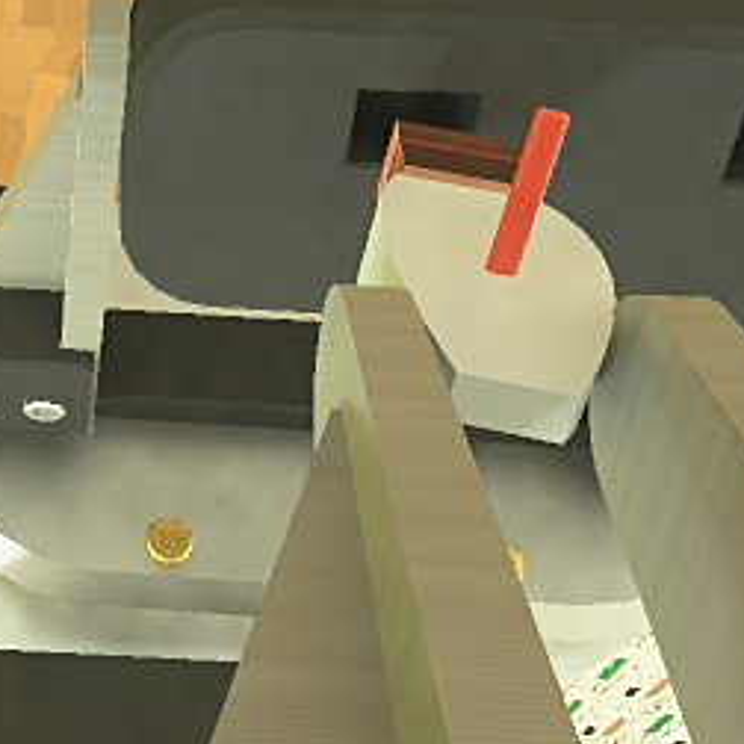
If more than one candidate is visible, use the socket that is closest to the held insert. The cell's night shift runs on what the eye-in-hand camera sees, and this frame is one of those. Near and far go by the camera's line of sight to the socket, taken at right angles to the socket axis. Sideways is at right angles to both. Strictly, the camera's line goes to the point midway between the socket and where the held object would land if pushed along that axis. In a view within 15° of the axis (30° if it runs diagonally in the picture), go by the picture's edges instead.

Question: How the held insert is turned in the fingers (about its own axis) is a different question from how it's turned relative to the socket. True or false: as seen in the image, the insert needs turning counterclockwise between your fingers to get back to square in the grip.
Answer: True
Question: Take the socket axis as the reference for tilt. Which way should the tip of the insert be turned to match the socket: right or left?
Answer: Left
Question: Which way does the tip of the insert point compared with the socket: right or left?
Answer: Right
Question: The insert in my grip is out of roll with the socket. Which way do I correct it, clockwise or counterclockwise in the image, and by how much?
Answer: Counterclockwise, by 5°.
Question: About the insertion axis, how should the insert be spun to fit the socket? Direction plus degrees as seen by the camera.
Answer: CCW 5°
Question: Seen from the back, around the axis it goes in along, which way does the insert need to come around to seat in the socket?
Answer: Counterclockwise
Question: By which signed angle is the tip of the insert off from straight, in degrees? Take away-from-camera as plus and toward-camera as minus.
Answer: +9°
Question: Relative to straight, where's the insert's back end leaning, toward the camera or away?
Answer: It's leaning toward the camera.
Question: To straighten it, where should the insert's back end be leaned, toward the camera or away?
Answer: It should be leaned away from the camera.
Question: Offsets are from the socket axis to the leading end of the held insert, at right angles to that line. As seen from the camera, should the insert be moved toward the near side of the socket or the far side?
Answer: near
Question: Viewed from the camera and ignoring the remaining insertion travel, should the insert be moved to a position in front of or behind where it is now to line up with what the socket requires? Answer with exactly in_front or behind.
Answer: in_front
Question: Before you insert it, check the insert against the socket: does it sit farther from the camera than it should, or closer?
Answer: Farther
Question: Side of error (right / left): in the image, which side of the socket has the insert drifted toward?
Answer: Right
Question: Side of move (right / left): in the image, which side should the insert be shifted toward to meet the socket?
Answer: Left
